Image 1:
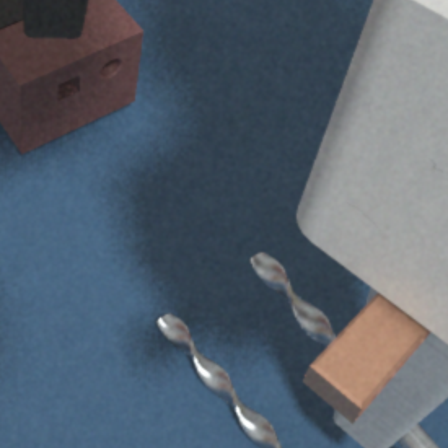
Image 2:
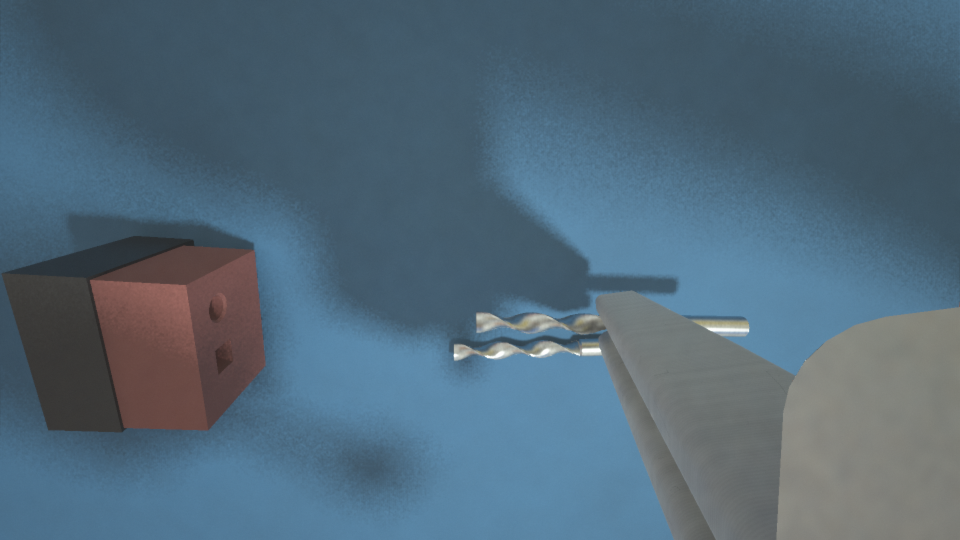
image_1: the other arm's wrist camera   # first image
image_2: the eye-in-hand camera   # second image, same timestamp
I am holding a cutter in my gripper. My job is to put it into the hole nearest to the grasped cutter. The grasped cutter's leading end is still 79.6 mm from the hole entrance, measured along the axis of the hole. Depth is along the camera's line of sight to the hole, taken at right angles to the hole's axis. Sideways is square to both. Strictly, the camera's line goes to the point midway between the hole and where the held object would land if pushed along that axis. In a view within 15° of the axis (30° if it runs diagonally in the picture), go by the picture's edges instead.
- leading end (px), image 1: [257, 256]
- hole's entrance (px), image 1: [111, 69]
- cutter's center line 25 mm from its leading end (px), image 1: [317, 327]
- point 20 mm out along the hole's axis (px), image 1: [144, 109]
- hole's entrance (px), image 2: [218, 307]
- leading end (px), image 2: [476, 322]
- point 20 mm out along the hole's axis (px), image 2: [285, 311]
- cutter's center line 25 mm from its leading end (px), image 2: [551, 323]
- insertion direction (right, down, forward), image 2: [-1.00, -0.06, -0.07]
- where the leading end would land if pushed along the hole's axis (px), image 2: [222, 309]
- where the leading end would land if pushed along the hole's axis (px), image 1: [107, 74]

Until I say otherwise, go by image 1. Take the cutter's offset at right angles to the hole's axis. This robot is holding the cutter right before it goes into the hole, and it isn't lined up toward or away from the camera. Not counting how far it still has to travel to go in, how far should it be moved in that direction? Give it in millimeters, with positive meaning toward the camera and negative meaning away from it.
+1 mm

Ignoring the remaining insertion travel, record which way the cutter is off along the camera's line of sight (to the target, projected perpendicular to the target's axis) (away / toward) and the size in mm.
Away, 1 mm

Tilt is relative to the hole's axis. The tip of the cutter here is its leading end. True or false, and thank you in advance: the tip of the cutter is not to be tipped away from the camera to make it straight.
False

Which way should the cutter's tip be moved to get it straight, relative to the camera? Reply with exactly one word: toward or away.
away

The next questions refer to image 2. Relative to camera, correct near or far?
Near
